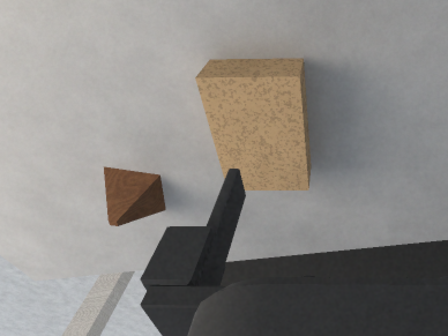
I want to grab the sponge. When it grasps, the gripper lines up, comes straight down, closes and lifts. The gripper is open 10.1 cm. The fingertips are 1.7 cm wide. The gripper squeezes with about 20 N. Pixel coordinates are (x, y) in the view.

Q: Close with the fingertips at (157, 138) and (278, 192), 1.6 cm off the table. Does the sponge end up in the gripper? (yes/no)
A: no
